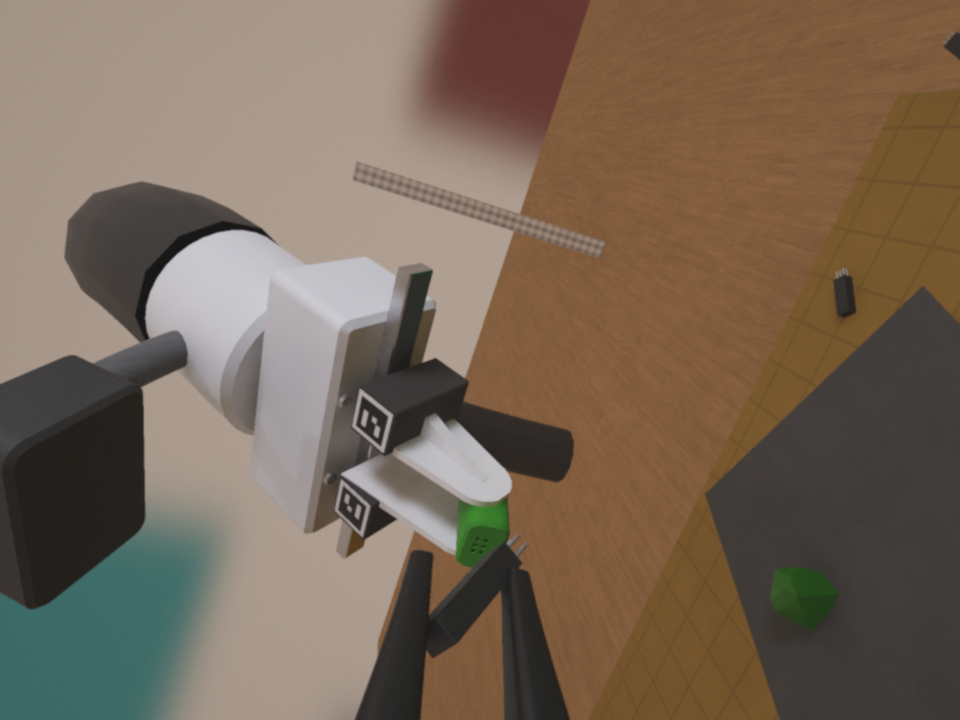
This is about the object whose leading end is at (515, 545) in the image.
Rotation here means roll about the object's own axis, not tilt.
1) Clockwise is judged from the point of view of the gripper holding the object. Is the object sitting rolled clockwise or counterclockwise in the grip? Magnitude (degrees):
clockwise, 23°
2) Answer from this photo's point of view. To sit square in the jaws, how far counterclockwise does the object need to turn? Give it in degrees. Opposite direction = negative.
23
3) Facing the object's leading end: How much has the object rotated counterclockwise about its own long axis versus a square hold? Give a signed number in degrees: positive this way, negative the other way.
23
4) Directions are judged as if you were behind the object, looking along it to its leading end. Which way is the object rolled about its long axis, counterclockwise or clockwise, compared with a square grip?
clockwise
